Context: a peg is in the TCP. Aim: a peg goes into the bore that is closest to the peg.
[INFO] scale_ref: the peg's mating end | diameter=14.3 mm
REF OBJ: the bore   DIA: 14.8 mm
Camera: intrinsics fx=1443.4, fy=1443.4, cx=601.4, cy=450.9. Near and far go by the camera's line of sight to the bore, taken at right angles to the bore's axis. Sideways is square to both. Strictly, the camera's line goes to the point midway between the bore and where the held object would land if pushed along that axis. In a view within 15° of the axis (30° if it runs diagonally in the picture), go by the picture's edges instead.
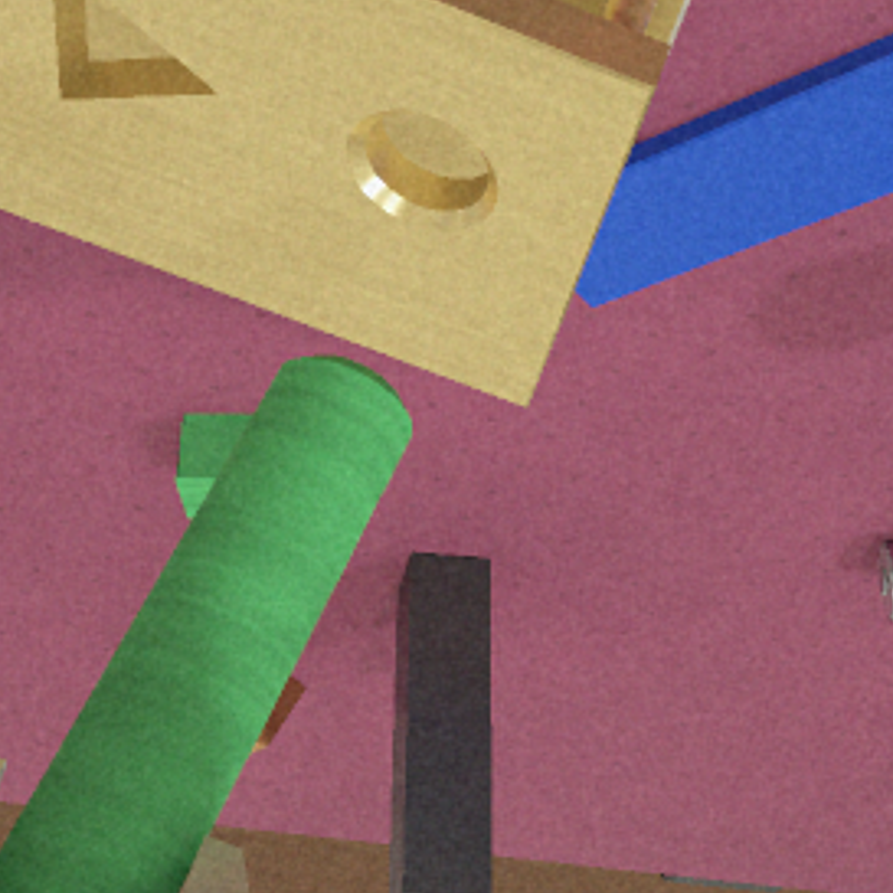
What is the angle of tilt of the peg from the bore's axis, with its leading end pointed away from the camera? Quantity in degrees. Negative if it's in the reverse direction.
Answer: -6
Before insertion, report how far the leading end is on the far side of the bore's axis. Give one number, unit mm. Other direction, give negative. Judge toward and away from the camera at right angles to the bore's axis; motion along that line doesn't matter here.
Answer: -3.9
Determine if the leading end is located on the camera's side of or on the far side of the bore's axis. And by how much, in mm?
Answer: Camera's side, 3.9 mm
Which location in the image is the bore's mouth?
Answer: (422, 172)
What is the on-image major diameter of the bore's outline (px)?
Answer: 133 px
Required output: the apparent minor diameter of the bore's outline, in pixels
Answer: 87 px
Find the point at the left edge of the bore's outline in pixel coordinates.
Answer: (362, 143)
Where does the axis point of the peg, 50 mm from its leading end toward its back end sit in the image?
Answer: (94, 864)
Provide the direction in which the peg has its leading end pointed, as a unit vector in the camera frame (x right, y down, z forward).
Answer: [0.34, -0.80, 0.49]
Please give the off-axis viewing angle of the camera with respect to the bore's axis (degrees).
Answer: 48°
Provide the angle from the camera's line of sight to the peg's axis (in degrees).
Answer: 63°
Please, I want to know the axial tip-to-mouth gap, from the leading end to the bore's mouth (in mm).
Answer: 32.8 mm
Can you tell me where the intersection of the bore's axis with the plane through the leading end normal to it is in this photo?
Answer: (317, 394)
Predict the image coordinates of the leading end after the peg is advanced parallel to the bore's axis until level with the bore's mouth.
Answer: (456, 163)
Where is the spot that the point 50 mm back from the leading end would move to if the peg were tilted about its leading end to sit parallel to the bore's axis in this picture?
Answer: (134, 867)
